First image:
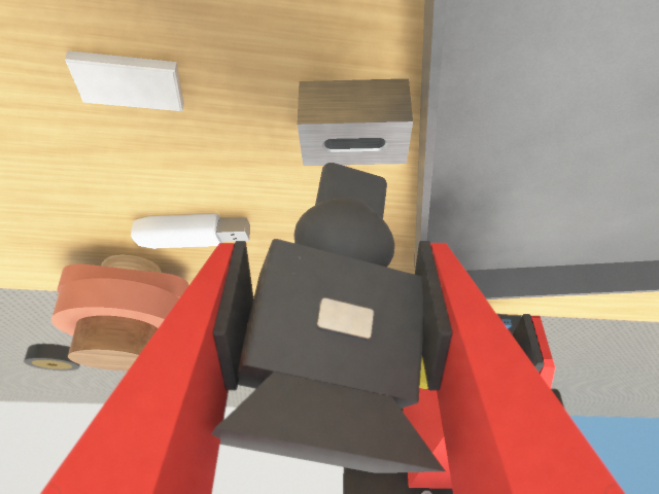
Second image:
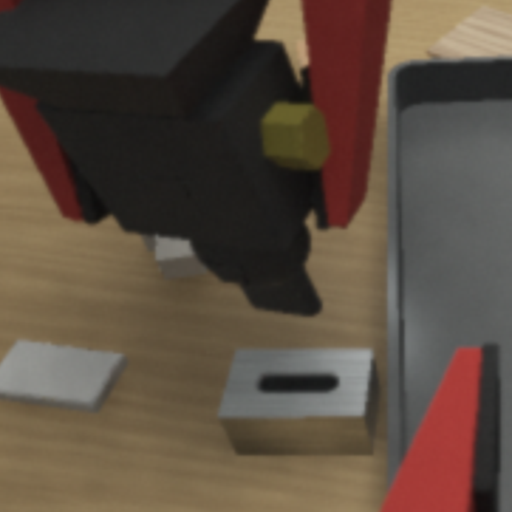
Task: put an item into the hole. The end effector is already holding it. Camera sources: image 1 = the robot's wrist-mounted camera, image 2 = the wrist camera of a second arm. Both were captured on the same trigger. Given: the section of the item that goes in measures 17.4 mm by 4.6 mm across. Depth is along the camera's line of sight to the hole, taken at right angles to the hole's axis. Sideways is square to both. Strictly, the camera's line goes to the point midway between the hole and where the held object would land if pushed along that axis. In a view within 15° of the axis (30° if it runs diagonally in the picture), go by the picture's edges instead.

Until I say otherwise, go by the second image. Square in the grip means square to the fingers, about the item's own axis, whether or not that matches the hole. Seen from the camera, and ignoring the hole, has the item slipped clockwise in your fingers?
Yes
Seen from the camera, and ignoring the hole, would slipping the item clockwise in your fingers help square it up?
No
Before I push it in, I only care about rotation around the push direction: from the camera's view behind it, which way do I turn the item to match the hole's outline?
Counterclockwise
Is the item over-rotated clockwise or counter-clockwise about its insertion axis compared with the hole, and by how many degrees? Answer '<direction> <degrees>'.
clockwise 17.6
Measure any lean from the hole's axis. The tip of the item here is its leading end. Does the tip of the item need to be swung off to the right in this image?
No.
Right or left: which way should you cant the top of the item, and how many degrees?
Right, 8.0 degrees
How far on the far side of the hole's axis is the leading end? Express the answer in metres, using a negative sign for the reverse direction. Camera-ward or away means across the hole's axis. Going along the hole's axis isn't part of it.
+0.008
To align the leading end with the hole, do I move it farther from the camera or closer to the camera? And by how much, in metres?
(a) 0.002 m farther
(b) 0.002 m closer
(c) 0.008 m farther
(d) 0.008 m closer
d
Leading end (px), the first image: [355, 174]
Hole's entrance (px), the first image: [354, 145]
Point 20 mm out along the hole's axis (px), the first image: [356, 203]
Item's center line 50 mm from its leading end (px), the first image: [324, 367]
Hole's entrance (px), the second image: [297, 382]
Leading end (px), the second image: [287, 305]
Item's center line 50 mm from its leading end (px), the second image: [175, 102]
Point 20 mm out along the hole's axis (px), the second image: [277, 323]
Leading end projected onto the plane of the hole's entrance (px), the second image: [302, 353]
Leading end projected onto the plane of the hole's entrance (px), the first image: [354, 125]
